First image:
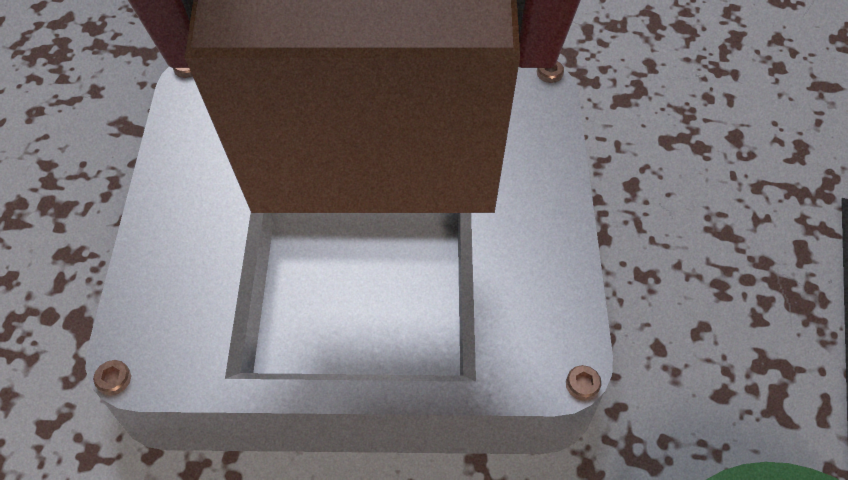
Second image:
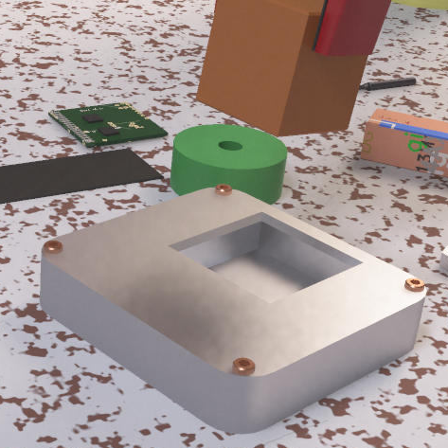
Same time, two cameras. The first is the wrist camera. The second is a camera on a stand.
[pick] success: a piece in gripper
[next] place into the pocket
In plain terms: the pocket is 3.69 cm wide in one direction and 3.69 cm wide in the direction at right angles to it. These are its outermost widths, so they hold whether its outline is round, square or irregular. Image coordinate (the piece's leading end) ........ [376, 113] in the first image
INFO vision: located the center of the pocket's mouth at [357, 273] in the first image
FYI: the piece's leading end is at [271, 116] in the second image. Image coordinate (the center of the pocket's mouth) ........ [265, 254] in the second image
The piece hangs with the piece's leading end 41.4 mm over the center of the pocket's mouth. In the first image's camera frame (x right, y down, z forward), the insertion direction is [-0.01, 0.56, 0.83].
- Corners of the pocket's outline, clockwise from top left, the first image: [264, 188], [460, 190], [463, 370], [238, 368]
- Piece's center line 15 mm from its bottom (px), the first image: [369, 42]
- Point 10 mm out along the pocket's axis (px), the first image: [353, 241]
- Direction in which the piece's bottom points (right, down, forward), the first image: [0.00, 0.42, 0.91]
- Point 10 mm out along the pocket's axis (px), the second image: [269, 223]
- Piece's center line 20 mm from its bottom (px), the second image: [288, 46]
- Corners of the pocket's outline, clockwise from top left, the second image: [177, 246], [262, 215], [354, 261], [269, 298]
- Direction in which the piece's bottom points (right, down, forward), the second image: [-0.19, 0.90, 0.40]
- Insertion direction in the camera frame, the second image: [-0.06, 0.87, 0.49]
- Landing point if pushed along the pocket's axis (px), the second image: [253, 247]
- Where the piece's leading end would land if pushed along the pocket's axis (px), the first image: [385, 274]
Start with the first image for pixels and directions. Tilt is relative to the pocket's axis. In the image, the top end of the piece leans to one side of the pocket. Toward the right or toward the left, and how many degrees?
Toward the left, 2°
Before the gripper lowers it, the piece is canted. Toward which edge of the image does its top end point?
Left
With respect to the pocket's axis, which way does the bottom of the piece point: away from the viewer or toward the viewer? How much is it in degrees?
Away, 9 deg
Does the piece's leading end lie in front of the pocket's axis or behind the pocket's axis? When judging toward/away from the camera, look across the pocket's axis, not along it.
In front
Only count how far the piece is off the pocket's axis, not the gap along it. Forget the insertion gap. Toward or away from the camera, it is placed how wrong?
Too much toward the camera
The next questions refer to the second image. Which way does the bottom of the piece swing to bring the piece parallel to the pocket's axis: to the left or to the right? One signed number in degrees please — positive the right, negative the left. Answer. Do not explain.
6
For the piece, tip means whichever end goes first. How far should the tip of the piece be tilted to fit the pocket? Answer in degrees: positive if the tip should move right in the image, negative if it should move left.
+6°
